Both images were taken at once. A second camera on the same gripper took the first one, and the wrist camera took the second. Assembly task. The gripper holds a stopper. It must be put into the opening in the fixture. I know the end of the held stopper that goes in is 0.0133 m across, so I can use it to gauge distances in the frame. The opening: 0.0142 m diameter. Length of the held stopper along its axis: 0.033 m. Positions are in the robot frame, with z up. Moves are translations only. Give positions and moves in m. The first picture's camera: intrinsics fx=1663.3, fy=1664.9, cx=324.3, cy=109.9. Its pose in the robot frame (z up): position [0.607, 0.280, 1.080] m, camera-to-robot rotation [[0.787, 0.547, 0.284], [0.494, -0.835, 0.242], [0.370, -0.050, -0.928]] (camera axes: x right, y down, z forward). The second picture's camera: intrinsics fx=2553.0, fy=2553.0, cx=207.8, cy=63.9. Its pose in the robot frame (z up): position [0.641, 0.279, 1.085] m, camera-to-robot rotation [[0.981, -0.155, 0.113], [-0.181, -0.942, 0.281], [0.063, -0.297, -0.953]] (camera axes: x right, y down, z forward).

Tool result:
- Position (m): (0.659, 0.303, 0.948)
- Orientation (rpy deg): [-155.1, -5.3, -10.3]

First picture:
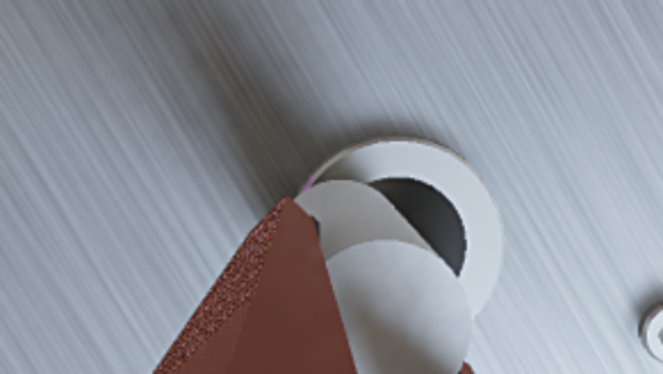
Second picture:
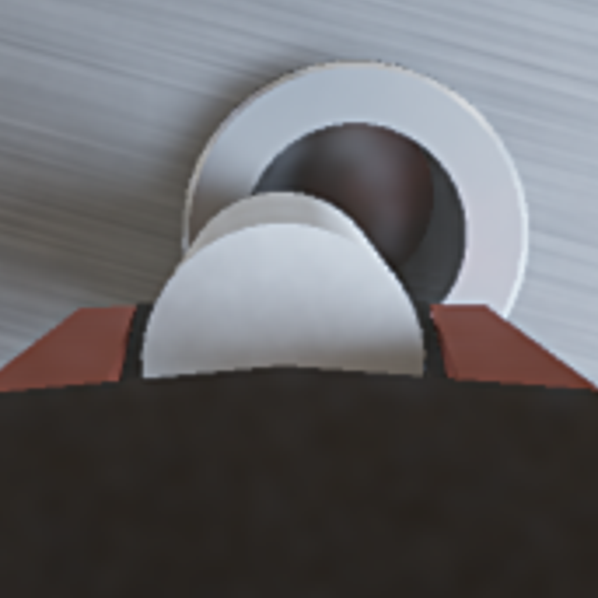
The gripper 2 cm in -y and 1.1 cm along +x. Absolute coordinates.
(0.670, 0.283, 0.948)
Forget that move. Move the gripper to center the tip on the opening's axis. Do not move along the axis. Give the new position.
(0.664, 0.305, 0.950)
